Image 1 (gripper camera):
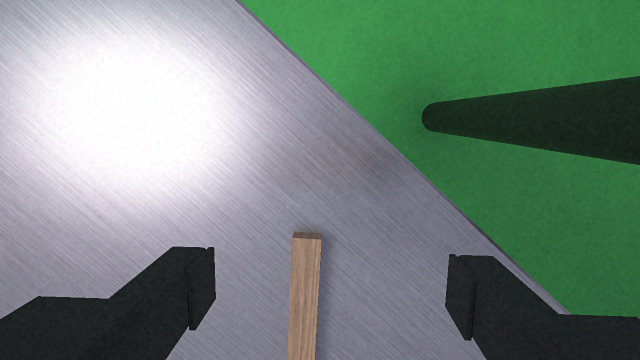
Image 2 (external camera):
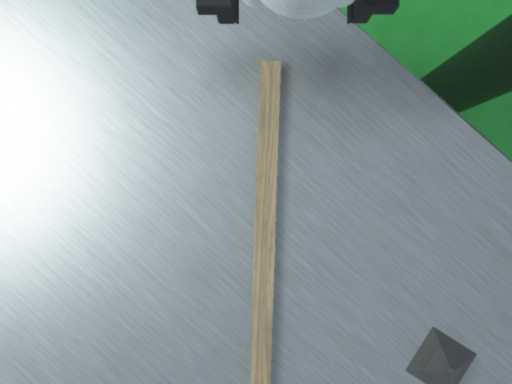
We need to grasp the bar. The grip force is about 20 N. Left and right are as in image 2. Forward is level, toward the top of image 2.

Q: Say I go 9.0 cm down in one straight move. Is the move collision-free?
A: Yes
